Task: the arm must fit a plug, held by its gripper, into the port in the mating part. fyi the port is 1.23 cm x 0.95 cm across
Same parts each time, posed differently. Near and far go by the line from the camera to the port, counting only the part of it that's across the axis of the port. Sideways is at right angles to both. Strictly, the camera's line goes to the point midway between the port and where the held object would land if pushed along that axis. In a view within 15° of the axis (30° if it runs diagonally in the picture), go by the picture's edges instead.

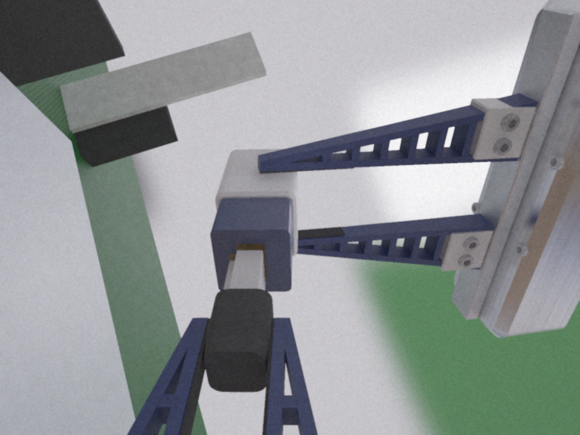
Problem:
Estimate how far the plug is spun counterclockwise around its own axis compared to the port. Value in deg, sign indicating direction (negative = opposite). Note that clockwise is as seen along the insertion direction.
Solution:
0
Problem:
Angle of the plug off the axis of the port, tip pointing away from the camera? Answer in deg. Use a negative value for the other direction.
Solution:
0

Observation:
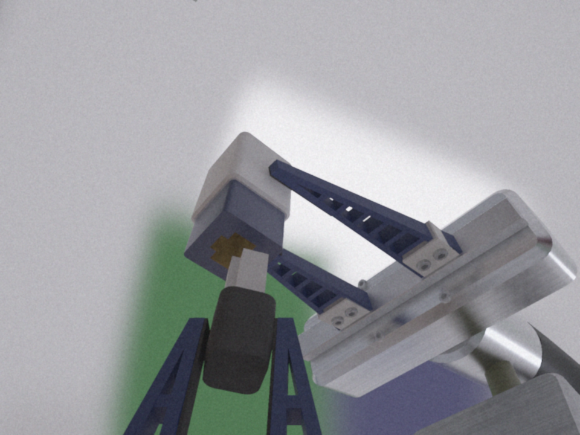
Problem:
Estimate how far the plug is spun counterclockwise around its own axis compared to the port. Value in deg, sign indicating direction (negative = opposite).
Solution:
24
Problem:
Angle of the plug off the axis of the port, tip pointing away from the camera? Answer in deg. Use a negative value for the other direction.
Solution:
2

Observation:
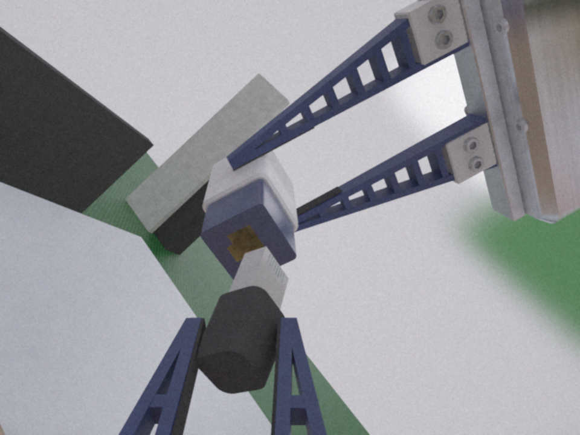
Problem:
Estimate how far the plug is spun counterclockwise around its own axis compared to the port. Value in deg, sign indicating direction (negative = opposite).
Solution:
1
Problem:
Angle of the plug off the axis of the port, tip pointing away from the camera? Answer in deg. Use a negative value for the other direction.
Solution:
-7

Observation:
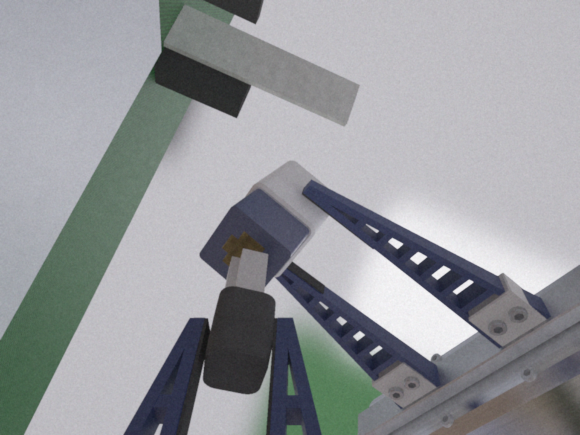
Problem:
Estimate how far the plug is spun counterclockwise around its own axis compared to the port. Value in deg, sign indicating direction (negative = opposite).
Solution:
18

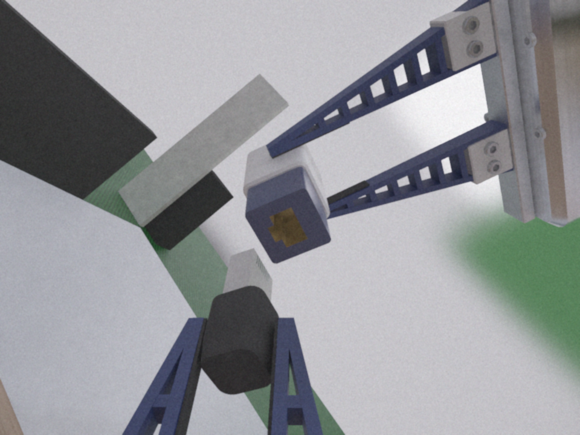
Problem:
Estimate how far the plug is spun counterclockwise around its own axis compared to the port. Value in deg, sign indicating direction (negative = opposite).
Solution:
-2
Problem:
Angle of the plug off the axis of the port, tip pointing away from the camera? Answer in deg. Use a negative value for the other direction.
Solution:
-3
